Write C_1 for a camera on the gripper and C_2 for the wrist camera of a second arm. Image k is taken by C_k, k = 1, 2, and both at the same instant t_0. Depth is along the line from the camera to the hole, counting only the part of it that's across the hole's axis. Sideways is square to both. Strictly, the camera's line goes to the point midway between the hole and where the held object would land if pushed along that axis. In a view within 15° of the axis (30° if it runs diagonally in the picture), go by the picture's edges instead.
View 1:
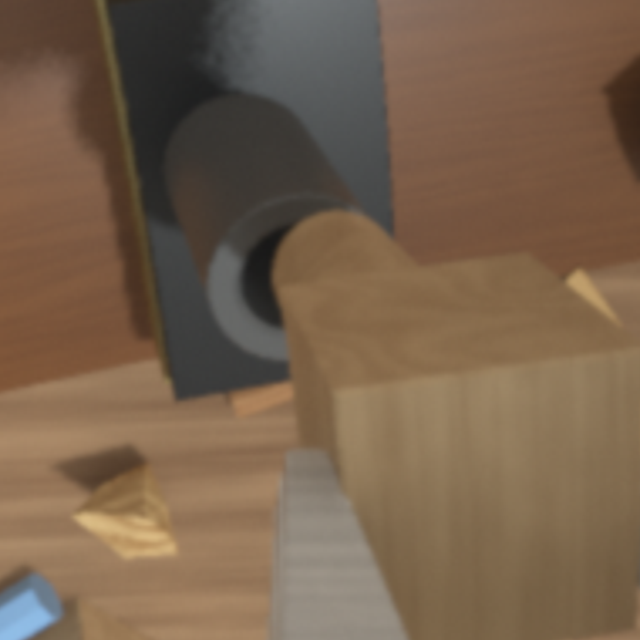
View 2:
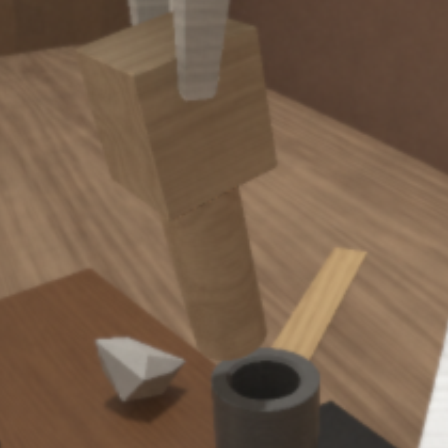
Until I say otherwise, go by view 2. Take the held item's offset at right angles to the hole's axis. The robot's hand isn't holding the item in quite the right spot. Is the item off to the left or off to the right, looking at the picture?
It's off to the left.
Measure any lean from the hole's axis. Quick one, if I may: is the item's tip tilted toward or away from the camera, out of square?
Away
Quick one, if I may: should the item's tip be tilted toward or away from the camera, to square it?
Toward
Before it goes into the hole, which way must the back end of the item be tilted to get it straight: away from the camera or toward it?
The back end must be tilted 10° away from the camera.
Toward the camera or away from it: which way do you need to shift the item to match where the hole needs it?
Away
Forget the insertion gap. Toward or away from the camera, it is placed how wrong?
Too much toward the camera
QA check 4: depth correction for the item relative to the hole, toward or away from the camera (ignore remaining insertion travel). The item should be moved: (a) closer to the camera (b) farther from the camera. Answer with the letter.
b
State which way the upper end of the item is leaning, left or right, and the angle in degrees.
Left, 9 degrees
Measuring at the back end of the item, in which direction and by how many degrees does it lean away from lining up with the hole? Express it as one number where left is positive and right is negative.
+9°
